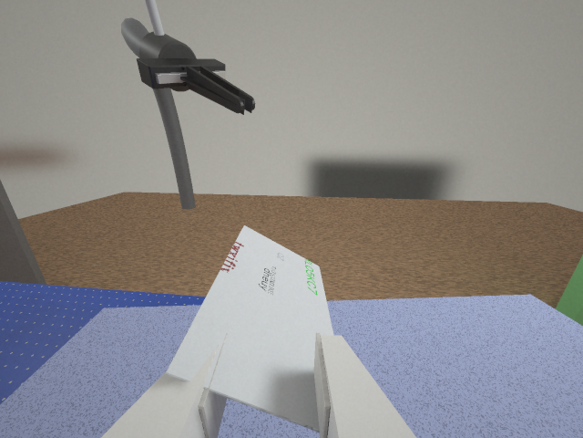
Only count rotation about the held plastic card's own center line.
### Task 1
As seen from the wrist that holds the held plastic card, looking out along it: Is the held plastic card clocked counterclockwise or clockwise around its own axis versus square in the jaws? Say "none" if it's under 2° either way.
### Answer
clockwise

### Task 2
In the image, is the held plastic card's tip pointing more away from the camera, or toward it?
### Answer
away

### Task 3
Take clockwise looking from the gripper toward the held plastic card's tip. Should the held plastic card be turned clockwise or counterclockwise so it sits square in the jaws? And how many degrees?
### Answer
counterclockwise, 32°
